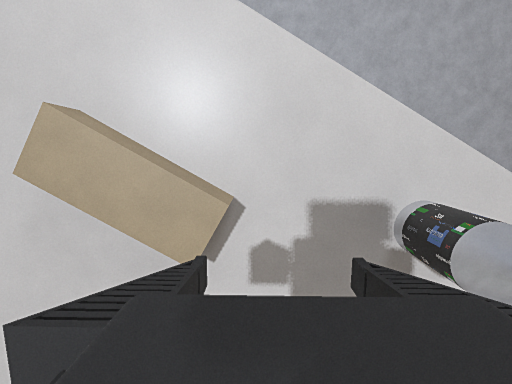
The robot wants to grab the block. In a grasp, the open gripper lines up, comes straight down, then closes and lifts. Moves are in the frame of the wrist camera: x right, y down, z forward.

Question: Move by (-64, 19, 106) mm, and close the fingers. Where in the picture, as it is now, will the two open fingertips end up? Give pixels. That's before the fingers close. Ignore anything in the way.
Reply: (156, 256) and (235, 257)

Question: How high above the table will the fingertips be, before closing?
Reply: 23 mm

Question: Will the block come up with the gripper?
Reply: No
